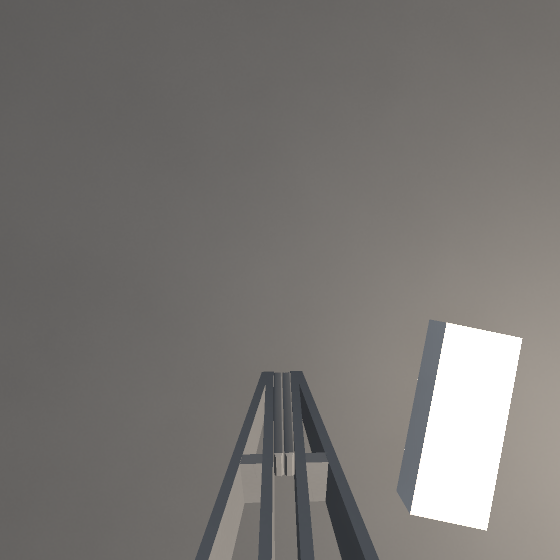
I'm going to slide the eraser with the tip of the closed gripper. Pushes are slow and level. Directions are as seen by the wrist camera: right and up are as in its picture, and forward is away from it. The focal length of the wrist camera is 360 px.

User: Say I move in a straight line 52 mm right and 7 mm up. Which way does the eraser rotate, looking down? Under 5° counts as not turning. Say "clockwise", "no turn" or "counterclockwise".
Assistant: clockwise

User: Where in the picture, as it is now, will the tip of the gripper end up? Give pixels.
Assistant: (473, 357)

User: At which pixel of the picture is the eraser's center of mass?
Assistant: (456, 418)

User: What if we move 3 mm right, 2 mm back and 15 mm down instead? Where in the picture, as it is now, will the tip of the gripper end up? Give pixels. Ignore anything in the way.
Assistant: (293, 440)

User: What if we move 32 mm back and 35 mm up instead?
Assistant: (283, 238)
